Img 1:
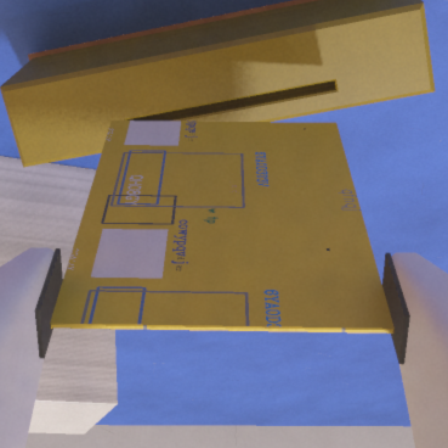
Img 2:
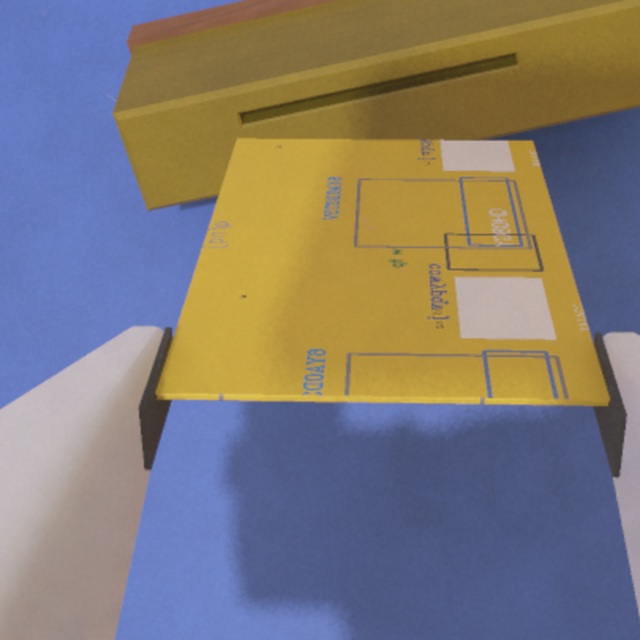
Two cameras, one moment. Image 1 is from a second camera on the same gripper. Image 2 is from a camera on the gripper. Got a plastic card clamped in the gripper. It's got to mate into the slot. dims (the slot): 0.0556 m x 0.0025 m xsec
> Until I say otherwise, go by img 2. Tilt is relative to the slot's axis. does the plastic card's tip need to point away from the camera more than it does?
no

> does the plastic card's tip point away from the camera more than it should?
yes

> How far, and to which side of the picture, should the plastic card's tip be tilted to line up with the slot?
3° to the left

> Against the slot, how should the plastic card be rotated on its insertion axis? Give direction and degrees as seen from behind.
Anticlockwise 12°

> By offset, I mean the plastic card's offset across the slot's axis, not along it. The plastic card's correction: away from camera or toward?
Toward the camera.
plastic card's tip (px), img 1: (223, 123)
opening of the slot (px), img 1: (229, 105)
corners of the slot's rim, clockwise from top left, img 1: (125, 120), (334, 80), (336, 90), (128, 129)
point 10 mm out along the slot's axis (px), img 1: (227, 116)
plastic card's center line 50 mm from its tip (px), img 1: (222, 221)
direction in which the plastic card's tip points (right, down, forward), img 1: [0.03, -0.45, 0.89]
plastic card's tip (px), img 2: (384, 141)
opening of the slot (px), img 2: (377, 90)
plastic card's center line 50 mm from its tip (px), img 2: (383, 264)
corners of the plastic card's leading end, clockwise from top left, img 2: (244, 138), (525, 140), (524, 145), (244, 142)
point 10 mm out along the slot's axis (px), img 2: (380, 111)
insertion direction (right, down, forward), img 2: [-0.03, -0.53, 0.85]
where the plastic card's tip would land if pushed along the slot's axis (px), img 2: (379, 95)
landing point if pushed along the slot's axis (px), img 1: (228, 101)

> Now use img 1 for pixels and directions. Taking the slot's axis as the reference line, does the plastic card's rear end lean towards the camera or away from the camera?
away

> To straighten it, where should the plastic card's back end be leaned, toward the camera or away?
It should be leaned toward the camera.
